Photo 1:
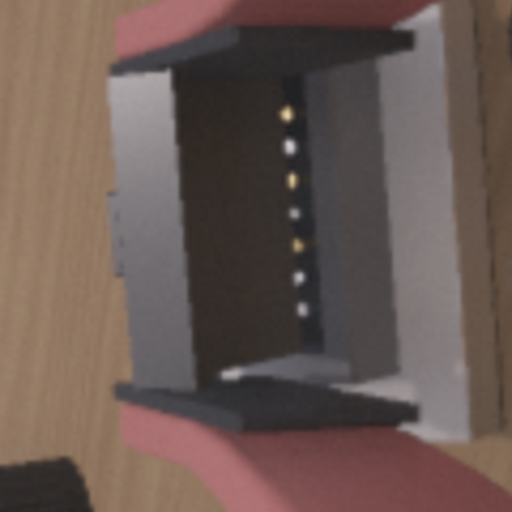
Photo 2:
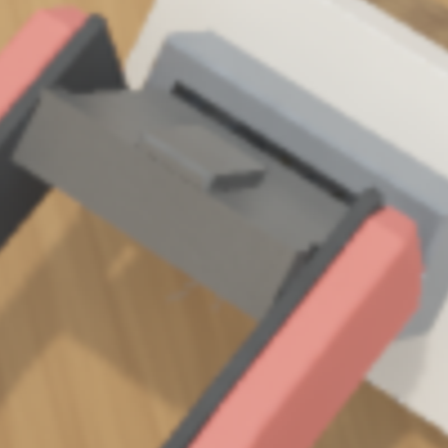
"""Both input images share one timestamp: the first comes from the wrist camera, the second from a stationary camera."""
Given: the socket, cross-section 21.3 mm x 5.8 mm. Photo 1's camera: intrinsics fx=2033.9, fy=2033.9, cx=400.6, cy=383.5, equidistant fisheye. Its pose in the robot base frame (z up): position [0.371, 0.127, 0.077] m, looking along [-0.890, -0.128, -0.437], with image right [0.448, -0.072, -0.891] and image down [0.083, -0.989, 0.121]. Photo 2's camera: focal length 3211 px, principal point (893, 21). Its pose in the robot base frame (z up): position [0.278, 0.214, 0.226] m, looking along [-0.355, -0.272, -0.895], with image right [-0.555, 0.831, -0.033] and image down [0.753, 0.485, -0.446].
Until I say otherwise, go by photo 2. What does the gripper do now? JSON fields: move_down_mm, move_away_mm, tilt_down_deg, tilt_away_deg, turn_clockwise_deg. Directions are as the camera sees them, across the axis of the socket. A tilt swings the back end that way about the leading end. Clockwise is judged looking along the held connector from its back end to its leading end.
{"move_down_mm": 0.0, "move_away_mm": 0.0, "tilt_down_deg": 0, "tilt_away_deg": 0, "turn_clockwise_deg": 0}
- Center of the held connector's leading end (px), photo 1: (266, 216)
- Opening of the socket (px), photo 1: (282, 214)
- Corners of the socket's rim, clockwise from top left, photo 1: (240, 77), (303, 70), (325, 353), (262, 353)
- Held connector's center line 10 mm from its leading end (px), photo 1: (186, 227)
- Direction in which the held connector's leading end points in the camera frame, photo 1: [0.51, -0.15, 0.85]
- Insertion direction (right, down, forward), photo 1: [0.51, -0.15, 0.85]
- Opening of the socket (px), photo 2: (274, 187)
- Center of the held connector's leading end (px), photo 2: (259, 188)
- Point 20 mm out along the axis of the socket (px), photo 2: (118, 211)
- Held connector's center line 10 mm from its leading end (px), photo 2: (184, 199)
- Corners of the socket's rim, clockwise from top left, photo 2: (175, 79), (408, 226), (374, 297), (143, 148)
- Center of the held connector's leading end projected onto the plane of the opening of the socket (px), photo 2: (274, 186)
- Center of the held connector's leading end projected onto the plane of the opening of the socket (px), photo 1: (281, 214)
